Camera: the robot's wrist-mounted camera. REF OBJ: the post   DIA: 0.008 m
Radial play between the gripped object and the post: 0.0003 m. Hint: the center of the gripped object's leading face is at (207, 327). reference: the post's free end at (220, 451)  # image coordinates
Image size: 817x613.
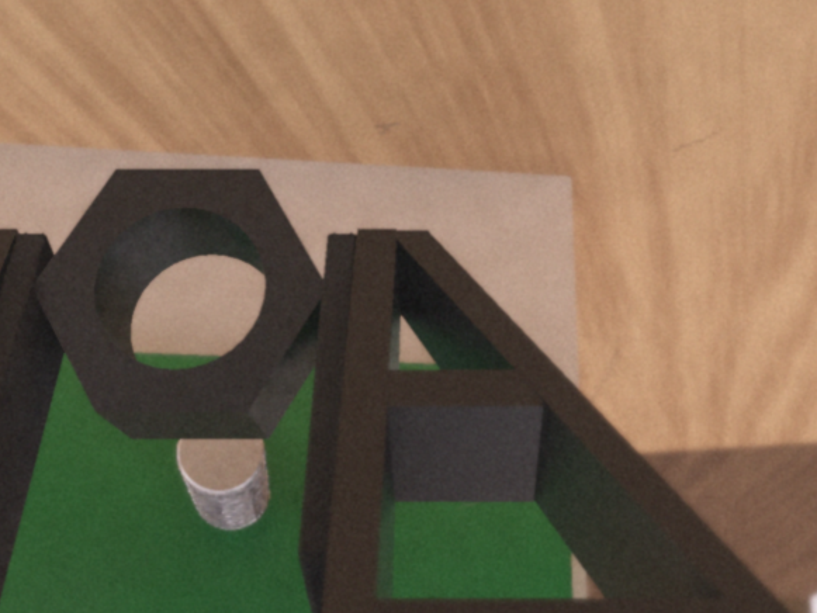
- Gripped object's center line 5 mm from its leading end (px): (187, 298)
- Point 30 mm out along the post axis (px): (191, 340)
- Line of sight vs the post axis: 15 deg
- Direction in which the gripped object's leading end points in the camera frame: [0.00, 0.26, 0.96]
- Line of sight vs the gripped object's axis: 21 deg

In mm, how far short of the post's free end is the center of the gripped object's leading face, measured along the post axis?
Hard to tell when looking along the axis: roughly 37 to 48 mm. A look from the side would settle it.
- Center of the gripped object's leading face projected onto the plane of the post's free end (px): (242, 487)

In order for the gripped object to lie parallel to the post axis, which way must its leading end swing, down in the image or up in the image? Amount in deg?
Down, 3 deg

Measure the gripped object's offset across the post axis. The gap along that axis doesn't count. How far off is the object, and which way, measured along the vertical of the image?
3.3 mm toward the bottom

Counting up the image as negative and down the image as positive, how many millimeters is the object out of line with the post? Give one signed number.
+3.3 mm

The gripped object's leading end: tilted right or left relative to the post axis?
Right

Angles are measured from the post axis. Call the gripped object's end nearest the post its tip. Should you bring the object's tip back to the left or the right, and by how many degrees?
The left, 7°

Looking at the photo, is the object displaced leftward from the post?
No

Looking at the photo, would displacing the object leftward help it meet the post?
Yes
